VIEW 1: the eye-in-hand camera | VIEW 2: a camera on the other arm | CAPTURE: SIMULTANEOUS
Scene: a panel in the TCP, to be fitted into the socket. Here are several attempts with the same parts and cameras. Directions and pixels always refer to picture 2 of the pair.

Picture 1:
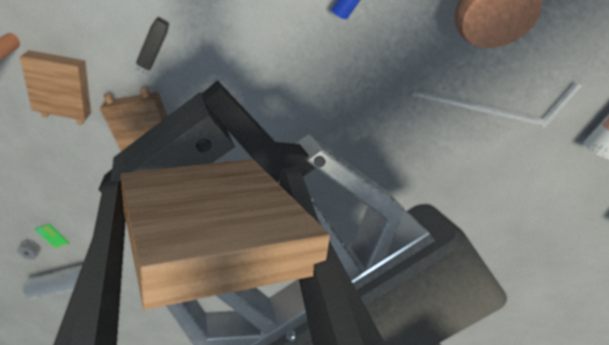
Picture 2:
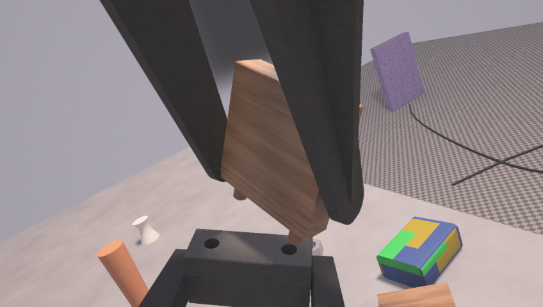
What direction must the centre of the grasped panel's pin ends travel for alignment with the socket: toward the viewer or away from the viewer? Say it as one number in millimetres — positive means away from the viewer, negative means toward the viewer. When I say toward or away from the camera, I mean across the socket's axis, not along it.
-1.5
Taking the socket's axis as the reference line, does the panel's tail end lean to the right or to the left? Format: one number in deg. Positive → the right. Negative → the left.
10
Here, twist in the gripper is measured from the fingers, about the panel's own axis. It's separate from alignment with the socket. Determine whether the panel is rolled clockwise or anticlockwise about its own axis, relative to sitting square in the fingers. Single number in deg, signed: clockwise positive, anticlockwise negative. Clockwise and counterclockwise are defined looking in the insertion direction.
5
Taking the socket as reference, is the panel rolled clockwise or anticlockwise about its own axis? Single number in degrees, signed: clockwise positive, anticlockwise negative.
39

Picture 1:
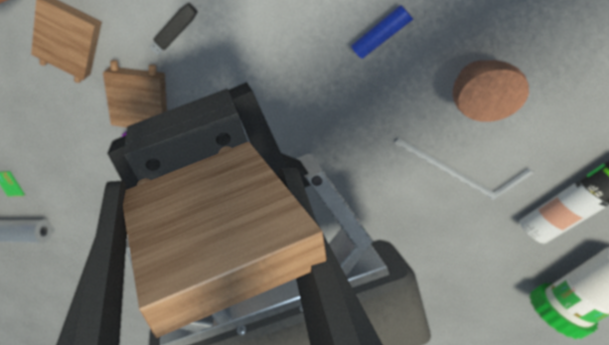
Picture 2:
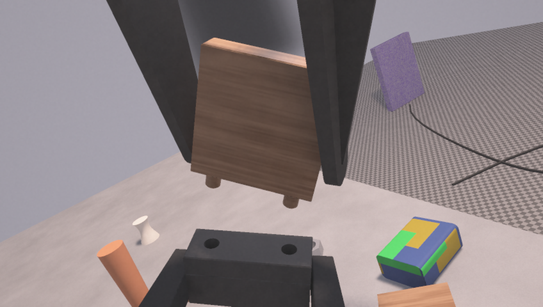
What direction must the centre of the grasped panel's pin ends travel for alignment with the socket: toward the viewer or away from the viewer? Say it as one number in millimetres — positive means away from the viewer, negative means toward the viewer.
-6.1
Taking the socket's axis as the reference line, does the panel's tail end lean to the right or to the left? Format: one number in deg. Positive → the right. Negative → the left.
10
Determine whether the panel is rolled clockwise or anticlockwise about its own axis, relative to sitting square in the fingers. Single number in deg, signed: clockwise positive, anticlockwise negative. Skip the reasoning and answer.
-12
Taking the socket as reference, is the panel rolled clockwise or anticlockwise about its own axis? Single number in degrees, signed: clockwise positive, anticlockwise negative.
5

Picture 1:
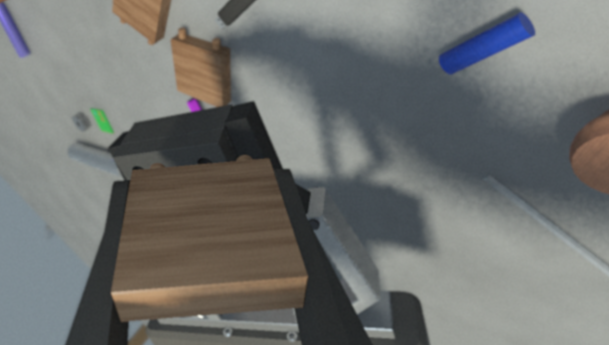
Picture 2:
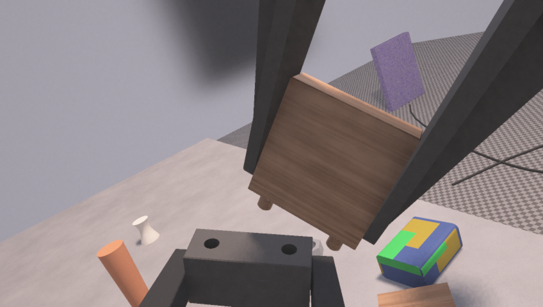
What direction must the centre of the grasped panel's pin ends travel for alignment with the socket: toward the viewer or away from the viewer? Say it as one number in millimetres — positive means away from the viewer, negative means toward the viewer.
-3.4
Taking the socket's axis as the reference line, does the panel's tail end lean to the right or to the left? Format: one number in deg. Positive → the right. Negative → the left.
20
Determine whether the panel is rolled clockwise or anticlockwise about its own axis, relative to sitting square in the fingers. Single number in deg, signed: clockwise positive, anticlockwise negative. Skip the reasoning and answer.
-1
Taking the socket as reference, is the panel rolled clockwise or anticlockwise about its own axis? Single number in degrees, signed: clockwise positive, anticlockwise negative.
18

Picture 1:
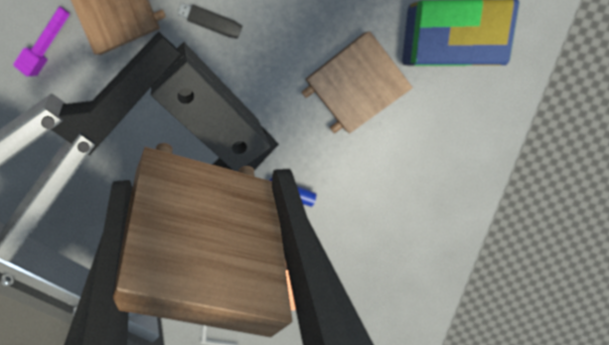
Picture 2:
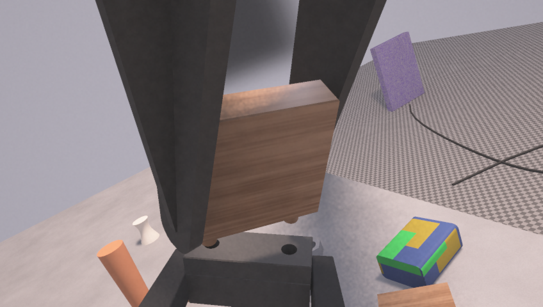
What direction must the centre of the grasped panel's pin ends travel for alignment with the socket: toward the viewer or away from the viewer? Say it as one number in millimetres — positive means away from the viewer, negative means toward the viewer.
7.4
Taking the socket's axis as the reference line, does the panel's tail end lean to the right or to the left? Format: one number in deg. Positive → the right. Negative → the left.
2
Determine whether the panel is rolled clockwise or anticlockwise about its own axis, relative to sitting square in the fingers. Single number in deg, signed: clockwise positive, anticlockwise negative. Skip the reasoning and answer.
23
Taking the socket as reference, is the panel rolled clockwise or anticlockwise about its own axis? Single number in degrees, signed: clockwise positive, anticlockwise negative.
-28

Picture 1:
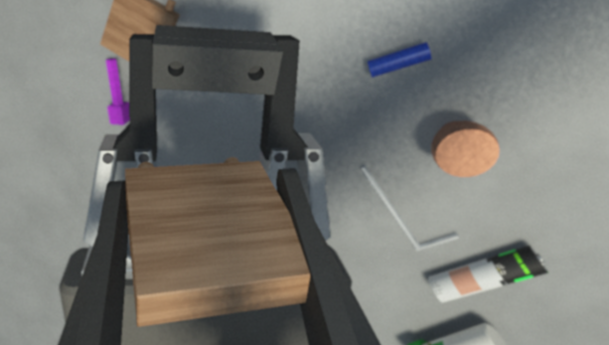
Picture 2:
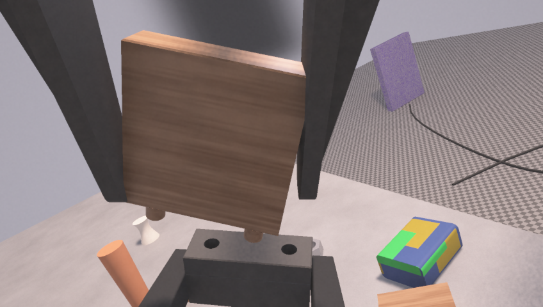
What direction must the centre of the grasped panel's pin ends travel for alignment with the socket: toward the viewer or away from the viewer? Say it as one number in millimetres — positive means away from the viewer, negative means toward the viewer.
20.6
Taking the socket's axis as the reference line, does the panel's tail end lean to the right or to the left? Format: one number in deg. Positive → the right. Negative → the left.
10
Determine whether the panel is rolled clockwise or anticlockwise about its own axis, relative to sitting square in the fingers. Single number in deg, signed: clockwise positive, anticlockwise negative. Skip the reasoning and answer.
9
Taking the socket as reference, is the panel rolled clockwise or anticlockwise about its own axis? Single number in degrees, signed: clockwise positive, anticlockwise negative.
1

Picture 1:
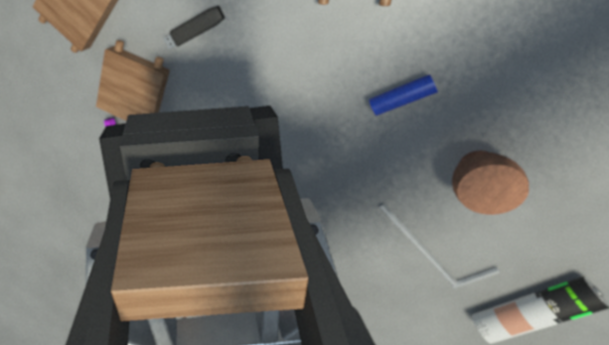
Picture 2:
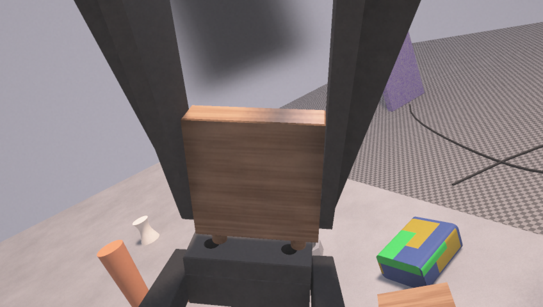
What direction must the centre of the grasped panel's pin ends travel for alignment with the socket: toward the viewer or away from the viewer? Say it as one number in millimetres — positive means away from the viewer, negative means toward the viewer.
0.5
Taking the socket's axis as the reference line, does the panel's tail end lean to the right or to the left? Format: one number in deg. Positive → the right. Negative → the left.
0
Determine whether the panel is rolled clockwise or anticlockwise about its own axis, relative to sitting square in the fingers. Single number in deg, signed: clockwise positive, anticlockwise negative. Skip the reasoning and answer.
0
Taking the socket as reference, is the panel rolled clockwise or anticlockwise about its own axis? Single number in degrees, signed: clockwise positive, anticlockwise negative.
0
